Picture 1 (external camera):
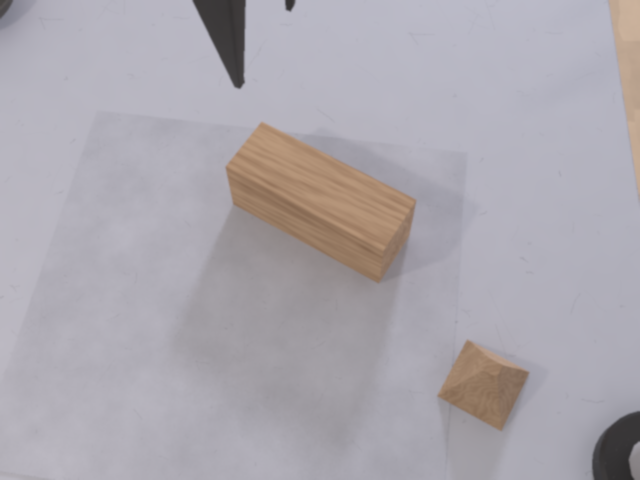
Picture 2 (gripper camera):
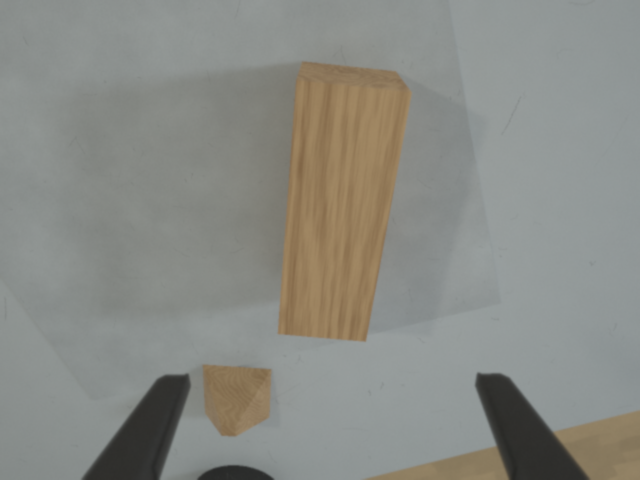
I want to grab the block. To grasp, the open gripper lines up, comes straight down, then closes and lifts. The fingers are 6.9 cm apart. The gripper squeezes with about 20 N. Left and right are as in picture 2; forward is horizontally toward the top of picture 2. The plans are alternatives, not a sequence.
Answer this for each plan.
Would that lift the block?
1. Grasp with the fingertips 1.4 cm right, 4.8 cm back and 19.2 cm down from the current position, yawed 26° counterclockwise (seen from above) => No.
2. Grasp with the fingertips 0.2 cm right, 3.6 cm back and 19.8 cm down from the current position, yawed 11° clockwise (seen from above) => Yes.
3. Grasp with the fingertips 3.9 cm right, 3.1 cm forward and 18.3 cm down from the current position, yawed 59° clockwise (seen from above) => No.
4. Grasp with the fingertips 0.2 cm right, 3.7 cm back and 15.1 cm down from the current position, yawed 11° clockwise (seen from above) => No.
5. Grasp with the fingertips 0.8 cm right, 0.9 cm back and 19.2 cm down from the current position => Yes.
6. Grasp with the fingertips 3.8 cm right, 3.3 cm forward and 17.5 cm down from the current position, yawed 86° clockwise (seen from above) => No.
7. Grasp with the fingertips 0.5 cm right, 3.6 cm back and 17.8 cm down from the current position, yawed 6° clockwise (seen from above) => Yes.
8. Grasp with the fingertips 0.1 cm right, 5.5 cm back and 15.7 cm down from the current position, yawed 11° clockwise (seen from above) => Yes.
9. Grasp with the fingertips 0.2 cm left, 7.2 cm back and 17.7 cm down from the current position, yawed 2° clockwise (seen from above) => Yes.
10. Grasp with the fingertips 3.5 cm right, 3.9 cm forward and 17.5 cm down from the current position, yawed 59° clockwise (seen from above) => No.
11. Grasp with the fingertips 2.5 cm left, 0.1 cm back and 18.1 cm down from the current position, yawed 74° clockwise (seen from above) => No.
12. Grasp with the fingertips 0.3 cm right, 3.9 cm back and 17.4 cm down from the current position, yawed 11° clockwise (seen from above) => Yes.
